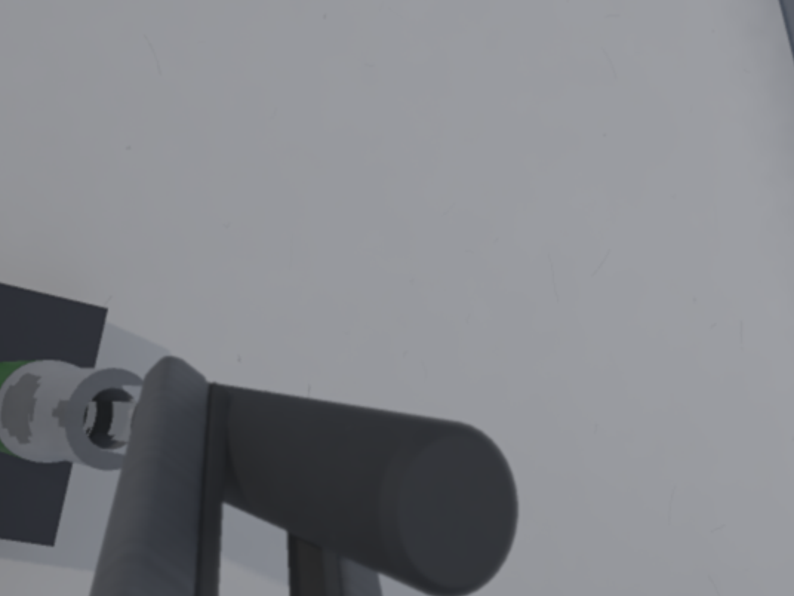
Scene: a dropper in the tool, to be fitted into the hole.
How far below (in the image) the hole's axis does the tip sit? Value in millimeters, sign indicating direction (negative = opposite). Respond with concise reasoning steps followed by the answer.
Tip at [132, 413], hole at [112, 418]
Gap along the axis ≈ 7.9 mm
Pushed straight in, it lands at [116, 411]
Its miss has a component of 7.5 px toward the top of the picture
Scale that way ≈ 6.64 px/mm
Offset = 7.5 / 6.64 = 1.1 mm
=> -1.1

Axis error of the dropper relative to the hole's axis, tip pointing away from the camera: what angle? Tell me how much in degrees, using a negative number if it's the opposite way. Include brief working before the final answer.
If it were straight, the dropper would be seen about 19° from end-on
It's seen about 17° from end-on
Its back end leans 19 - 17 = 2° nearer to the camera, so its tip points further from the camera
=> 2

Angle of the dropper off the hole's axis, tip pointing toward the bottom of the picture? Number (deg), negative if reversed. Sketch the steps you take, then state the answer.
Tip at [132, 413]
50 mm back along its center line: [259, 450]
If it were straight, that would be at [276, 428]
The difference has a component of 24.4 px toward the bottom of the picture
At about 9.69 px/mm, that's 24.4 / 9.69 = 2.5 mm
Its back end leans asin(2.5 / 50) = 3° that way, so its tip points toward the top of the picture
=> -3
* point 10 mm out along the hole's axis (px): [132, 421]
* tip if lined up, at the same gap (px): [127, 420]
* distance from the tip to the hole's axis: 1.3 mm
